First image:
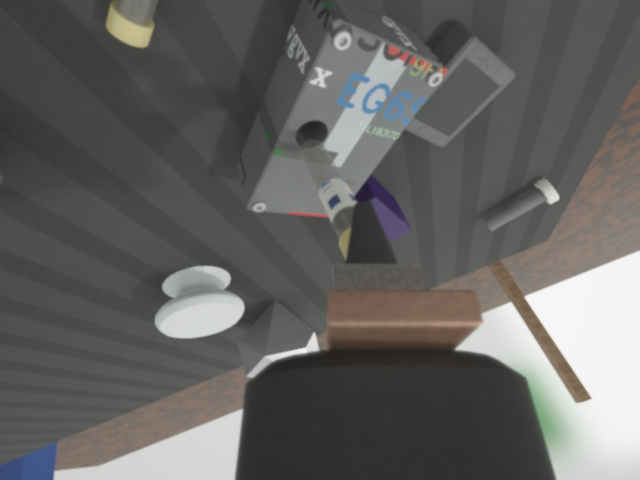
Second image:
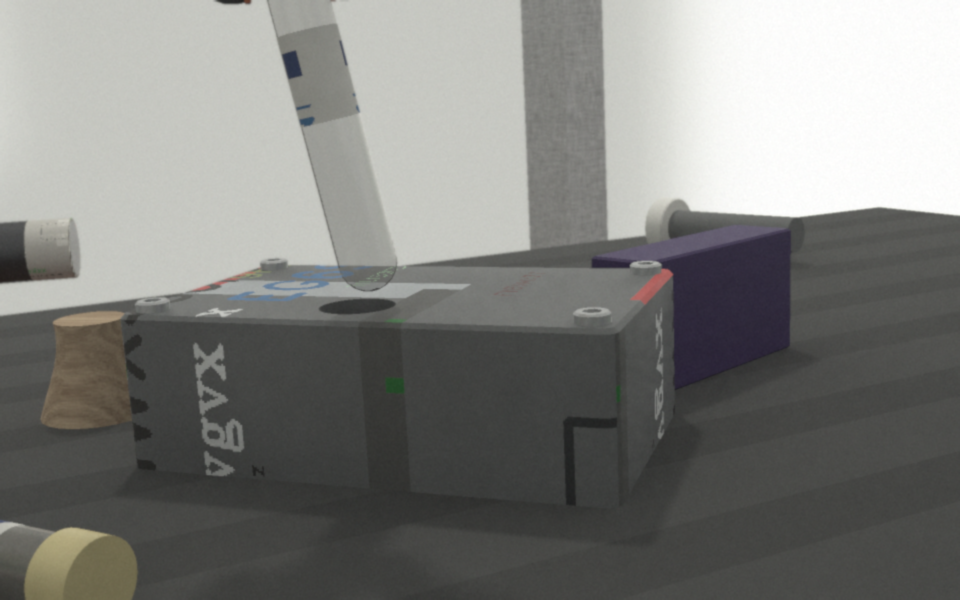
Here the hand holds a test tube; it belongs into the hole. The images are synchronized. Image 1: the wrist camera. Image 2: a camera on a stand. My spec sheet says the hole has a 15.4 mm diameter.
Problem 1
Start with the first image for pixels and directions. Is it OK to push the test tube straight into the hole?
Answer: No. Tilt the test tube's back end 3 degrees to the left and 10 degrees away from the viewer, pivoting on its tip. Shift the test tube 3.0 mm to the right and 2.9 mm toward the viewer. Then slide it straight in.
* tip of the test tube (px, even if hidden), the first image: (309, 146)
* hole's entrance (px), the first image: (312, 134)
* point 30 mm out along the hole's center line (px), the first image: (332, 181)
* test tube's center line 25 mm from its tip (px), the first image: (326, 177)
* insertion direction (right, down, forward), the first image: [-0.29, -0.80, 0.53]
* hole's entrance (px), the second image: (357, 306)
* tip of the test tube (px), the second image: (375, 289)
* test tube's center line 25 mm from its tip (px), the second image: (342, 166)
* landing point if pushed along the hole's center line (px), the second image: (376, 306)
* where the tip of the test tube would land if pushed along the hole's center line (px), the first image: (307, 141)
